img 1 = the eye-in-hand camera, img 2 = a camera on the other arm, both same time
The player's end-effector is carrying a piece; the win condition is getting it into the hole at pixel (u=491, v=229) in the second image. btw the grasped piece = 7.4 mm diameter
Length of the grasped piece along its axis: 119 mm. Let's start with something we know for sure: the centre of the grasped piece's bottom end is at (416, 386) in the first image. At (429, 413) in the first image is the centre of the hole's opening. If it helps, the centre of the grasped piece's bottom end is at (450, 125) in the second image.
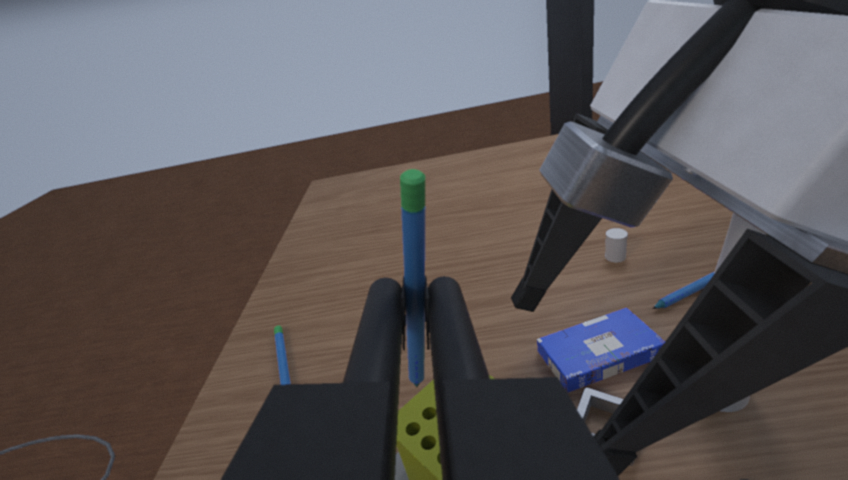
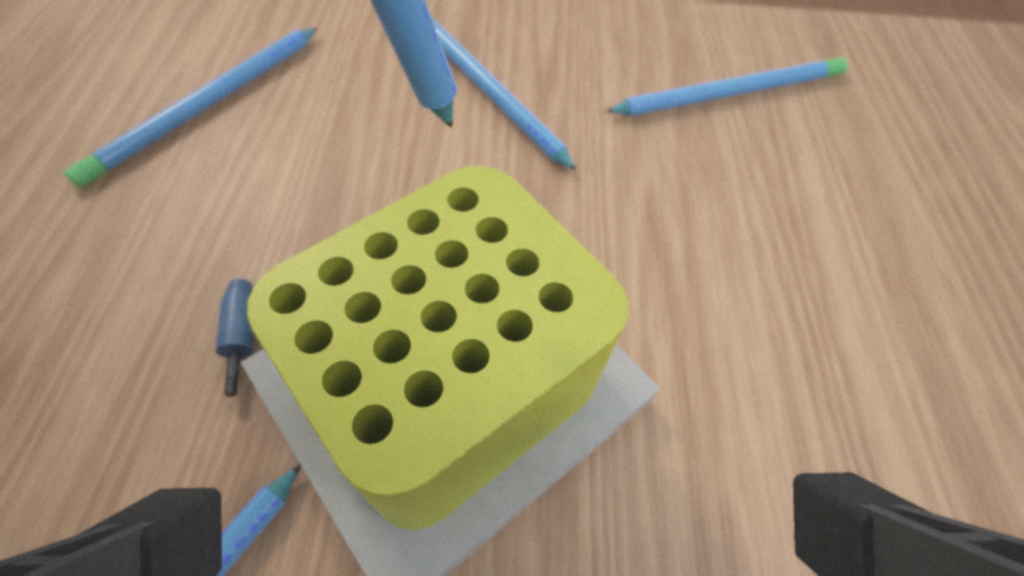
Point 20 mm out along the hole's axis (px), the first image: (422, 388)
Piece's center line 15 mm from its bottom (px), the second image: (426, 69)
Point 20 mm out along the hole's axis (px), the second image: (492, 171)
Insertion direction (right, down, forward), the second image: [-0.04, 0.52, 0.85]
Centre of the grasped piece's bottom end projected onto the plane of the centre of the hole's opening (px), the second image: (457, 225)
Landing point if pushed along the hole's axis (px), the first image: (428, 427)

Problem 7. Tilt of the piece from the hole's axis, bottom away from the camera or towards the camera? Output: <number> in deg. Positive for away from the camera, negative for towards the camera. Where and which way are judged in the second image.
9

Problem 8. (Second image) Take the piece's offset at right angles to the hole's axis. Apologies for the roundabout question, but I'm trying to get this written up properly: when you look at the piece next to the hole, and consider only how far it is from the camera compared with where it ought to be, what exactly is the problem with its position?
It's too far from the camera
